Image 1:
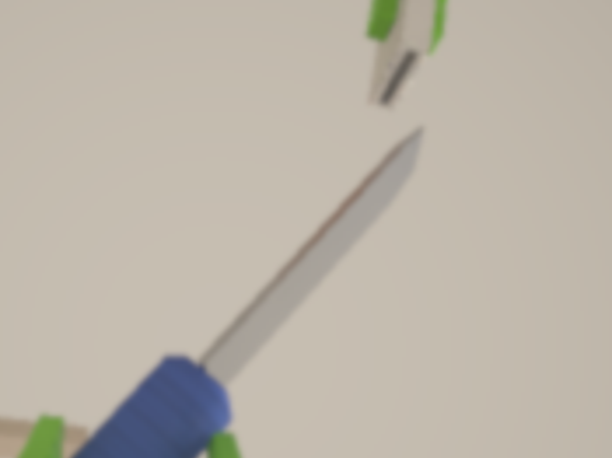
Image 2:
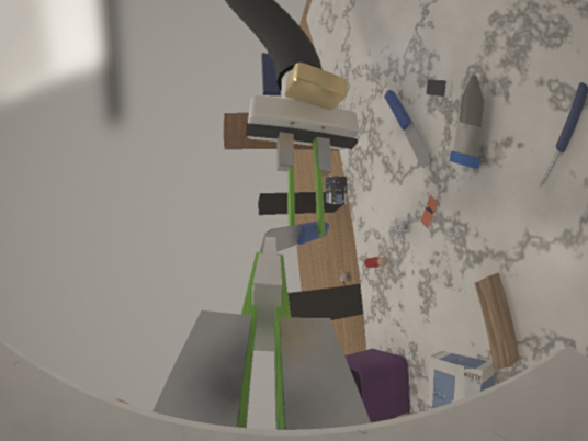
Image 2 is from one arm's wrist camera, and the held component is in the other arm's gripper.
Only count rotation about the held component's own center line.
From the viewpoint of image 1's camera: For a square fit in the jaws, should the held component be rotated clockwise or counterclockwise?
clockwise
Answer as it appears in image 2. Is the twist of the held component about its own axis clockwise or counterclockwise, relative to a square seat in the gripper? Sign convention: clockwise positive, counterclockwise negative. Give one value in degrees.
15
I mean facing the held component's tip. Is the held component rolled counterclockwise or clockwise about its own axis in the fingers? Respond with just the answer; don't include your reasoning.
clockwise
